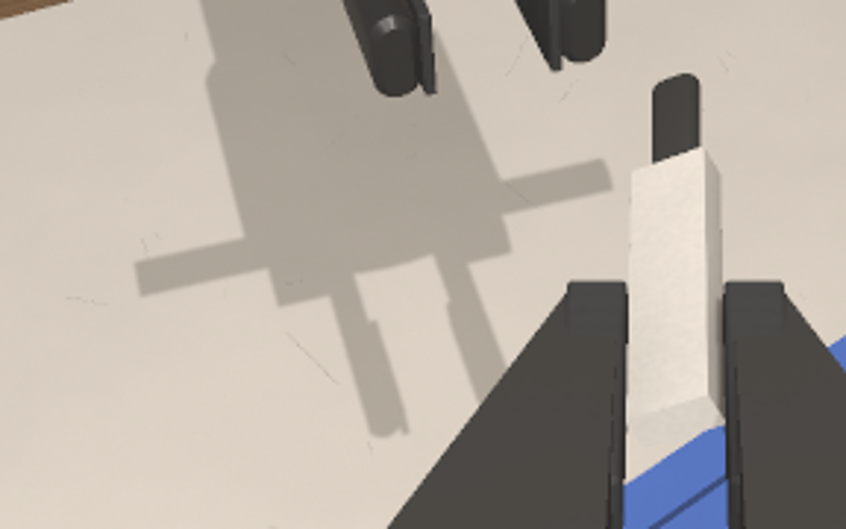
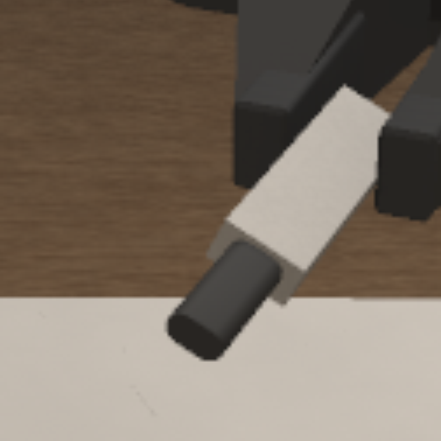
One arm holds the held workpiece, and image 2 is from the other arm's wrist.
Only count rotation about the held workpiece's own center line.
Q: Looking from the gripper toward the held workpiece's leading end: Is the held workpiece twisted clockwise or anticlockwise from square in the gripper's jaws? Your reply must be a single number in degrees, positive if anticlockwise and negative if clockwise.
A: 25

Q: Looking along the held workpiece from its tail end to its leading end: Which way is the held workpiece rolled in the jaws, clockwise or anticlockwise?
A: anticlockwise

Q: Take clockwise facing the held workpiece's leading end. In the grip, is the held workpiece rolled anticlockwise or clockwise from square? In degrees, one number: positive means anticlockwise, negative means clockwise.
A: -25

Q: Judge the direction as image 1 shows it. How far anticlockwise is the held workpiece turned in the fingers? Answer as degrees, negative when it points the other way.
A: 25
